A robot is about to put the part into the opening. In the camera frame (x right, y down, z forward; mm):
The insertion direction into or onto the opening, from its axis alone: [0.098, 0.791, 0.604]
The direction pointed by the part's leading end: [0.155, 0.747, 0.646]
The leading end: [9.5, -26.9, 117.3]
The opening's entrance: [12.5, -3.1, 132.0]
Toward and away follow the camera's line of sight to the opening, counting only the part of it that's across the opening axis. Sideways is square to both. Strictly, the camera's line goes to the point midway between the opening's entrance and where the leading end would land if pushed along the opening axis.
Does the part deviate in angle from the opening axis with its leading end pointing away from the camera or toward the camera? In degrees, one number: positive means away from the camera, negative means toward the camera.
4
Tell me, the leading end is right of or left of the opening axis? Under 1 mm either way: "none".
none
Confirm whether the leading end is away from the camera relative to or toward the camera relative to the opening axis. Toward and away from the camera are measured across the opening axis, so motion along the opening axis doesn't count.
Away
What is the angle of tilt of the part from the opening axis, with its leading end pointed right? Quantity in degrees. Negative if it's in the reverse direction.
3
